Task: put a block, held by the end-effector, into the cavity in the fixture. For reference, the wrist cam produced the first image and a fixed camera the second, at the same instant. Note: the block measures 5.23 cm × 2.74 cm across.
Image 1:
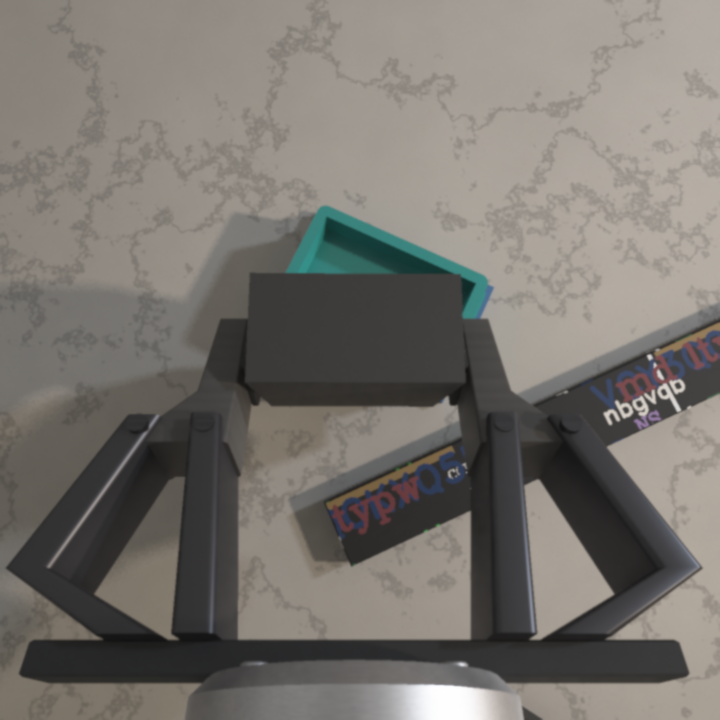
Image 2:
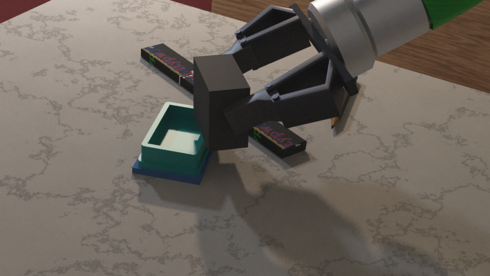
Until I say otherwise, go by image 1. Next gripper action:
Tilt the block's top 2.7 degrees toward the bottom of the picture, pivoting on its lower end. Roll it 25.3 degrees clockwise, as seen from its top. Move the block 9.7 mm to the right and 26.2 mm toward the top of the picture. Then guide it straight in.
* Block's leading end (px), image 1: (352, 365)
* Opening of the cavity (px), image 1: (381, 289)
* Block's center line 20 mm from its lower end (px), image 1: (353, 351)
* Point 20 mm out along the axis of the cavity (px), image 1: (384, 269)
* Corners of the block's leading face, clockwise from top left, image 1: (274, 324), (430, 325), (433, 406), (271, 406)
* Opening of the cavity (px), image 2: (180, 126)
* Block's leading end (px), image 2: (219, 130)
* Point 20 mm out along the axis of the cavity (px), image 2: (181, 102)
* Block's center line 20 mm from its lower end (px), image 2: (220, 105)
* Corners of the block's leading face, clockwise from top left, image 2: (193, 113), (230, 110), (248, 147), (208, 151)
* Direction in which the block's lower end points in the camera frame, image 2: [-0.03, 0.86, 0.51]
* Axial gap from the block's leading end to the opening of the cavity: 1.3 mm
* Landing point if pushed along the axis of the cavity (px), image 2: (219, 131)
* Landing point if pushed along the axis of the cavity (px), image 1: (352, 365)
